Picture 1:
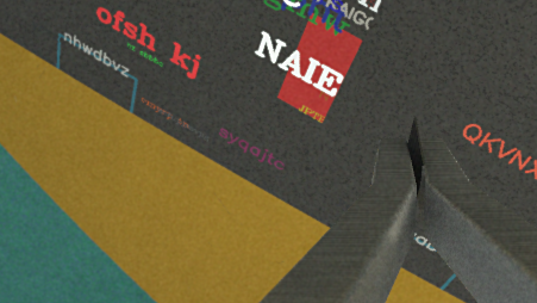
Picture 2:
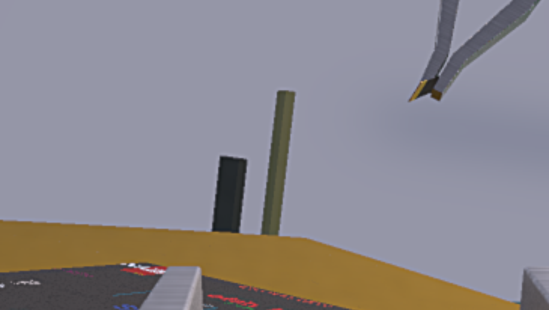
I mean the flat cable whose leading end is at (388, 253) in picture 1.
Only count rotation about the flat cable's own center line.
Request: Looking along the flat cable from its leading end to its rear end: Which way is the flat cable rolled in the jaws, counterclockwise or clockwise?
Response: clockwise

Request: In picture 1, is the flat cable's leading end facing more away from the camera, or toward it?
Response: away
